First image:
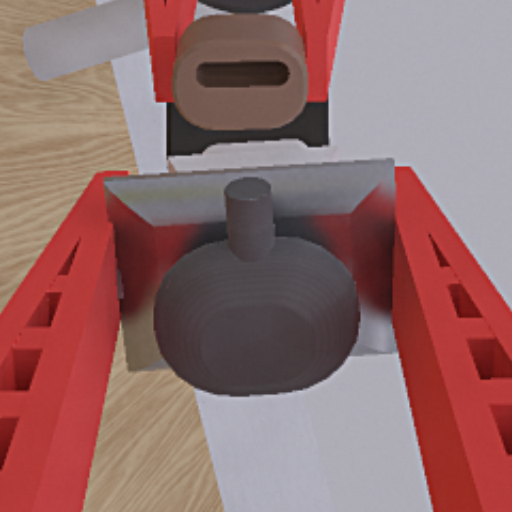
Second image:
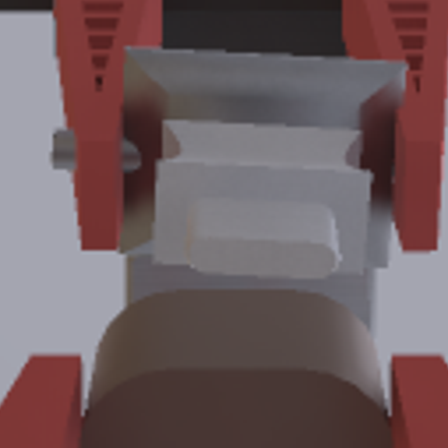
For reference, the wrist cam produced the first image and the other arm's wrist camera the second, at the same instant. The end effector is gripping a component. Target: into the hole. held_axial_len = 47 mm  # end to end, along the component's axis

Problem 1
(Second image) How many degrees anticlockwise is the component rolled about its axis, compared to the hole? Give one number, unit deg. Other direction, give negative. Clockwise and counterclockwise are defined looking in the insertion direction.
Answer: 3.2

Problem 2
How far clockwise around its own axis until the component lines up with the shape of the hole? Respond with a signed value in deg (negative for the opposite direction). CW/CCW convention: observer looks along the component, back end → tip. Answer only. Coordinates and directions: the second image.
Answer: 3.2

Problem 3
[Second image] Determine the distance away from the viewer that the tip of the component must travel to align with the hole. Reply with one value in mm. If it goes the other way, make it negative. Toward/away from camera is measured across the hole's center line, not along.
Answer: 1.4

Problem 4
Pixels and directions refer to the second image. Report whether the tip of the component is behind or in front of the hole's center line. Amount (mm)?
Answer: in front, 1.4 mm

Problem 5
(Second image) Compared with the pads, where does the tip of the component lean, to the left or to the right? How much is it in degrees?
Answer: 0.0 degrees
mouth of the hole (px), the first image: (242, 74)
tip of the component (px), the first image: (255, 154)
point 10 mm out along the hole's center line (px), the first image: (241, 95)
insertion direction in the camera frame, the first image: [-0.05, -0.32, 0.94]
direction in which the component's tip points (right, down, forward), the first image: [-0.05, -0.32, 0.94]
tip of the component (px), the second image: (262, 258)
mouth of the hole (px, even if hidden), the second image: (241, 403)
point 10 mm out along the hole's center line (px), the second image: (241, 354)
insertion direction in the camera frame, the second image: [0.00, 0.30, -0.95]
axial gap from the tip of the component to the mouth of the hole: 30.3 mm
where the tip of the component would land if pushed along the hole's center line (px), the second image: (266, 390)
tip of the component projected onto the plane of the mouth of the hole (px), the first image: (254, 81)

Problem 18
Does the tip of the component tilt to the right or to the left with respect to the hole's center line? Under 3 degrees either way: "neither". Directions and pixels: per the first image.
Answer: neither

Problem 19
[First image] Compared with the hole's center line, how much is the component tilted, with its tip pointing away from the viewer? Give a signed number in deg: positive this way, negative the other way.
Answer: 0.0
